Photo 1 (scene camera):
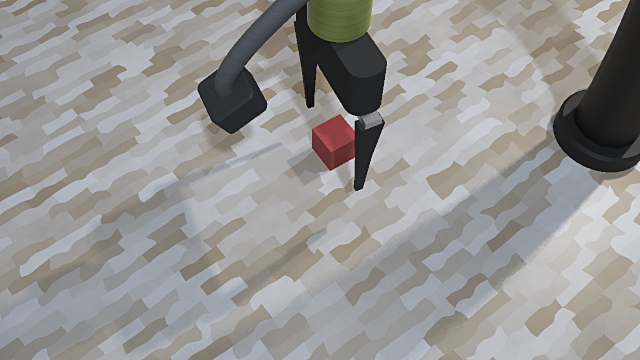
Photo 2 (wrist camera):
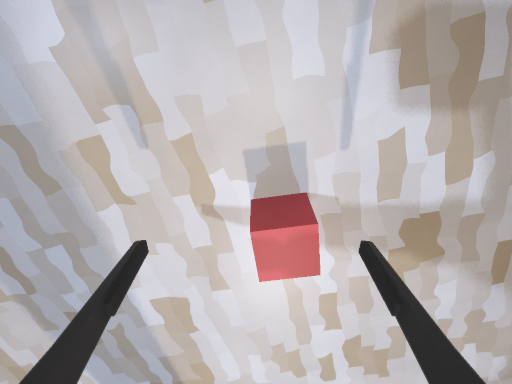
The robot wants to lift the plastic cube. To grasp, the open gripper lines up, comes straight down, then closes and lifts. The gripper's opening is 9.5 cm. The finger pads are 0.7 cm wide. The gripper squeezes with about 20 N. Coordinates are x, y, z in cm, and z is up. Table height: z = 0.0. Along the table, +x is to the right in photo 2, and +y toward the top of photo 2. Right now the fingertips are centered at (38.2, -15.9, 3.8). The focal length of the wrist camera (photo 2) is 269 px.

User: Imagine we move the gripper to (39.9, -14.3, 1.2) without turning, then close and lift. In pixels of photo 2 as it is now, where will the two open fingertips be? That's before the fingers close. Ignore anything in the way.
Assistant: (192, 187) and (378, 187)

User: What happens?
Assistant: The fingers miss it, and close on air.

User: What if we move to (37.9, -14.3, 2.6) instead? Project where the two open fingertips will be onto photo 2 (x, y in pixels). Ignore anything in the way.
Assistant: (143, 200) and (347, 201)

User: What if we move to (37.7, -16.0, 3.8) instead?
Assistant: (137, 247) and (347, 247)

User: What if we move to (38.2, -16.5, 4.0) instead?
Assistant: (148, 259) and (358, 259)

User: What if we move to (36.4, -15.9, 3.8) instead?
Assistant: (106, 245) and (318, 246)

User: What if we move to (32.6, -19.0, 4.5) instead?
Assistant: (37, 307) and (236, 307)
